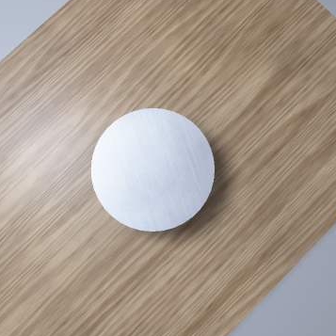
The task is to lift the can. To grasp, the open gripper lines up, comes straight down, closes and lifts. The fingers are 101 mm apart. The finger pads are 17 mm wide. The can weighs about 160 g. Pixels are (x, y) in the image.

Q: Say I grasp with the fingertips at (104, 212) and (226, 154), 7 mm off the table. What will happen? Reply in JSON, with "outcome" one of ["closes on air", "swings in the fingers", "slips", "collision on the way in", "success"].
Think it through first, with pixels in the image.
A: Way in: clear.
The fingers overlap it by 28 mm from their tips.
Width at the pads: 84 mm
Once gripped, the pads press on it about 5° from head-on.
Weight: about 160 g
Center of mass: (153, 170), 11 mm horizontally from the middle of where it's gripped
The pads can hold that.
Answer: {"outcome": "success"}
